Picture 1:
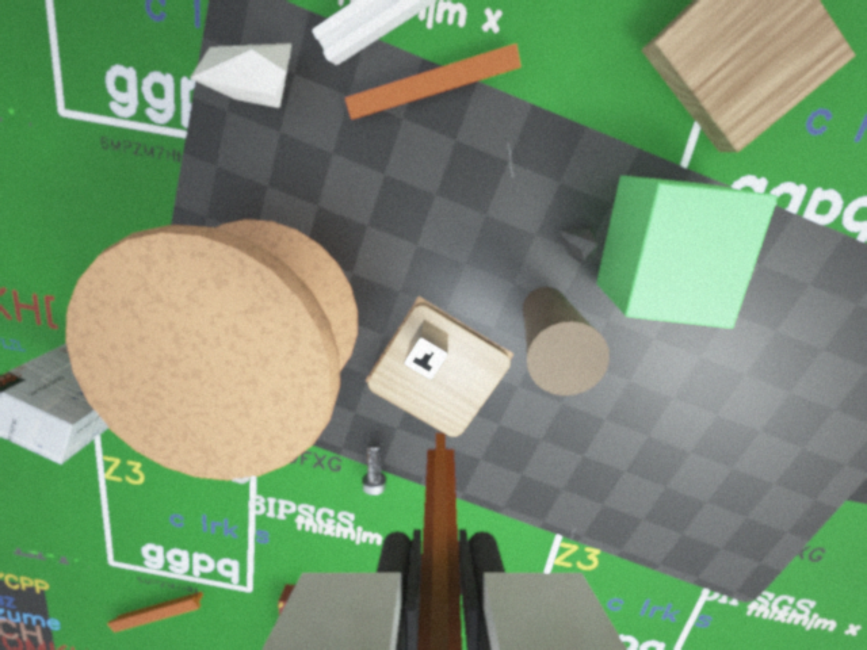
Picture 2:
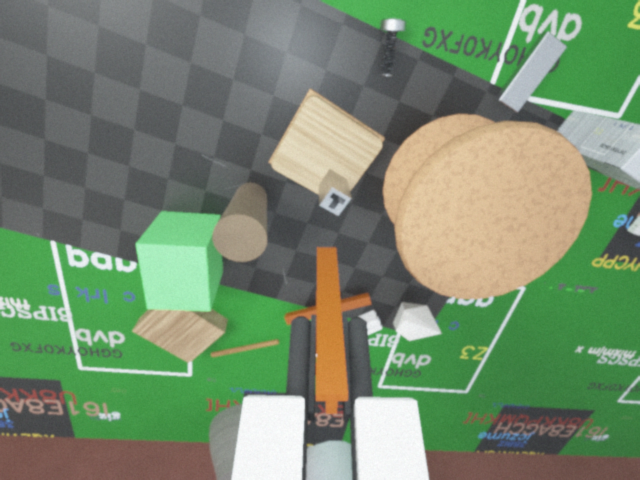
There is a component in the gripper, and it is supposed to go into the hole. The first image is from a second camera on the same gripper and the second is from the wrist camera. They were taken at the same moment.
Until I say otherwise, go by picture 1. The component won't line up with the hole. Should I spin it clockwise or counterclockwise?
Spin it 31.8° clockwise.
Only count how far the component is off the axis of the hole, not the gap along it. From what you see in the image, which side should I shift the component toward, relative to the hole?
The left
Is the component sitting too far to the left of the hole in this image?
No
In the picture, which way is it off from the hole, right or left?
right
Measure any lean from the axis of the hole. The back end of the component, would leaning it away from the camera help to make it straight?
No
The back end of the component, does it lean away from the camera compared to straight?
Yes
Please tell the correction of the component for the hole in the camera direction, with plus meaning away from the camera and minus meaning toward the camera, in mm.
-4.7 mm
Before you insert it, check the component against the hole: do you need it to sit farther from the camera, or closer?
Closer
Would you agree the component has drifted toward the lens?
No
